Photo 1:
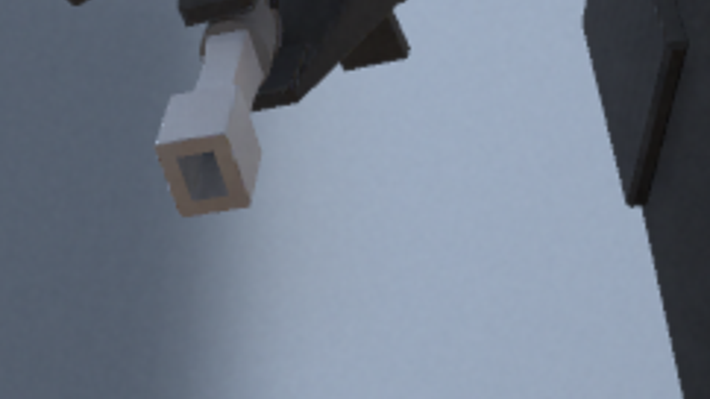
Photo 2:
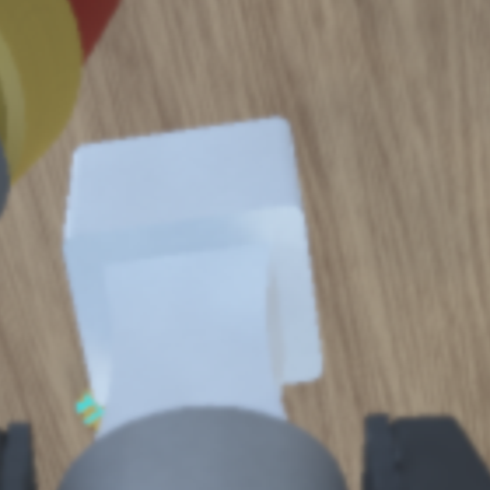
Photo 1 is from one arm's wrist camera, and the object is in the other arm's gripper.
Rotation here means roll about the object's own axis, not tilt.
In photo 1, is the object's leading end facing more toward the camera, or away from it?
Toward

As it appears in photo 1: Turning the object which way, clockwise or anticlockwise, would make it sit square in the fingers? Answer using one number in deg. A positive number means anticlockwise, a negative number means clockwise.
7

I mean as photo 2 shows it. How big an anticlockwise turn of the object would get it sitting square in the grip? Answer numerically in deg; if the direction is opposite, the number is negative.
-7
